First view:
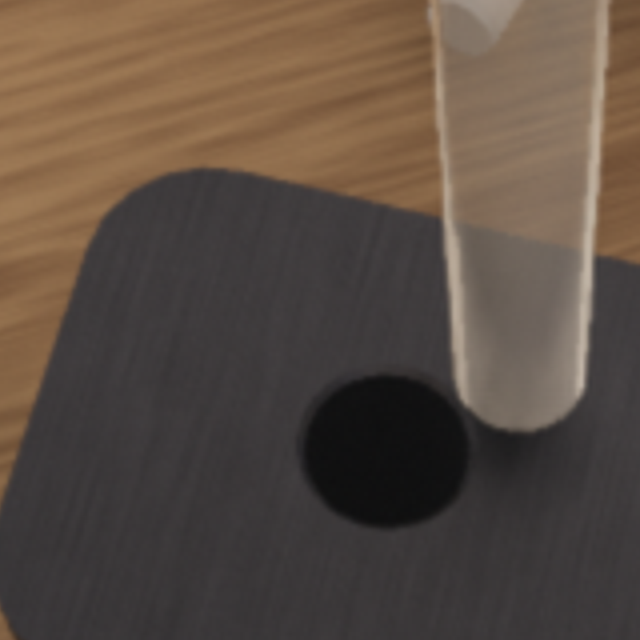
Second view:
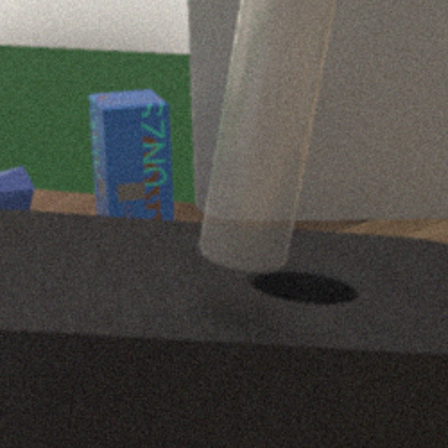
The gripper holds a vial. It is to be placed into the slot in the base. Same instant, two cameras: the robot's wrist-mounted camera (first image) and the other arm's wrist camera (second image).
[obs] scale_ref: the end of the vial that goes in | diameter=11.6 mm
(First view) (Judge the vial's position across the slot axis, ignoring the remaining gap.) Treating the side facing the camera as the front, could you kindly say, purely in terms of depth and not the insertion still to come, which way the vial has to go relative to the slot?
Toward the front
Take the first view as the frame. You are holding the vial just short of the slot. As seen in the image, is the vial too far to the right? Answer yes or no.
Yes
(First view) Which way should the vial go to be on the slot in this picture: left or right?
left
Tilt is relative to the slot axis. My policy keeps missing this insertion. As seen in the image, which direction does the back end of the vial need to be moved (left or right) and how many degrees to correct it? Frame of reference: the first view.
Right, 4.0 degrees
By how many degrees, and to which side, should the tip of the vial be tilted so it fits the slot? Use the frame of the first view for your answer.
4.0° to the left
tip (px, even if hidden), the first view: [519, 375]
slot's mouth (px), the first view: [387, 445]
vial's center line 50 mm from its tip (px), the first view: [519, 28]
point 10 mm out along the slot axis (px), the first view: [388, 396]
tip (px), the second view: [241, 258]
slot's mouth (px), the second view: [305, 284]
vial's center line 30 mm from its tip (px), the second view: [282, 33]
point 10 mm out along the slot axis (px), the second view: [313, 215]
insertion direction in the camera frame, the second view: [-0.11, 0.94, 0.32]
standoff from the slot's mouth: 5.3 mm
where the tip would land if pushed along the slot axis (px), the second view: [237, 296]
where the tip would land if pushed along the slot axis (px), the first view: [515, 402]
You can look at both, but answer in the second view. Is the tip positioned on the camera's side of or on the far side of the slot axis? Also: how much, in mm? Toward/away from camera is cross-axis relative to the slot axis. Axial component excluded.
camera's side, 8.8 mm
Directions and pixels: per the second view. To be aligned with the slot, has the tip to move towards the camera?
no
